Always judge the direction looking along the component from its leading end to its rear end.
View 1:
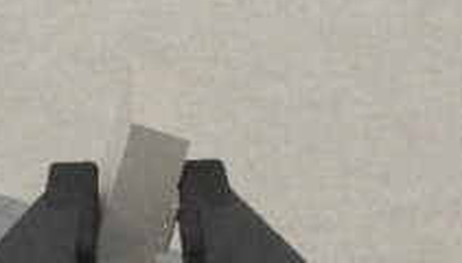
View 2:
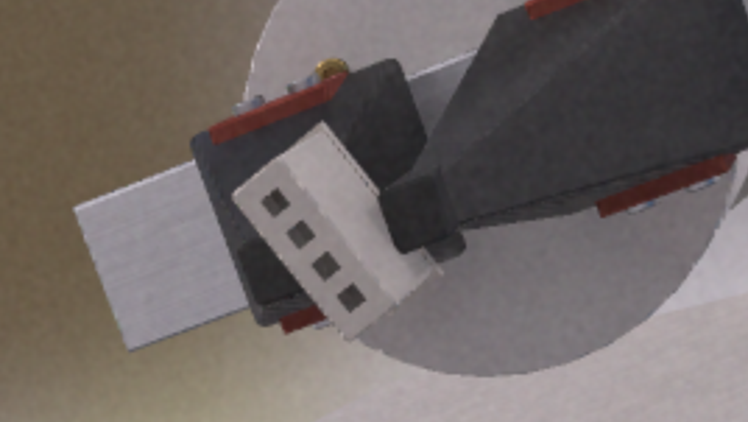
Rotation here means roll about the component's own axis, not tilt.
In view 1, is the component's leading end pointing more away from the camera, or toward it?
away
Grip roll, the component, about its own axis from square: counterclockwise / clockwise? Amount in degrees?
19 degrees counterclockwise
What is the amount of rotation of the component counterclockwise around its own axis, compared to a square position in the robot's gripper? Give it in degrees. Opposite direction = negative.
+19
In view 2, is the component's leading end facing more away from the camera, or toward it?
toward
